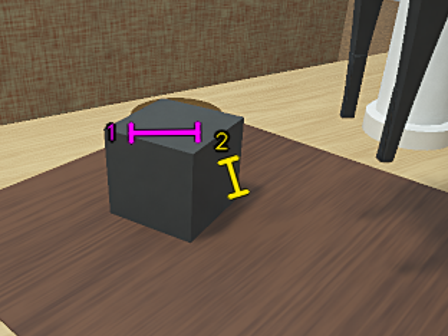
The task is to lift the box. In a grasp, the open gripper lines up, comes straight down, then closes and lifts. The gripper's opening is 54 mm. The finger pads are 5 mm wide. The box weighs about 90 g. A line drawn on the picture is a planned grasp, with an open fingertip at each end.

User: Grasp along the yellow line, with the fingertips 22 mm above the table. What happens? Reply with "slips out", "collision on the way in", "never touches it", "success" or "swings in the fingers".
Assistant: slips out
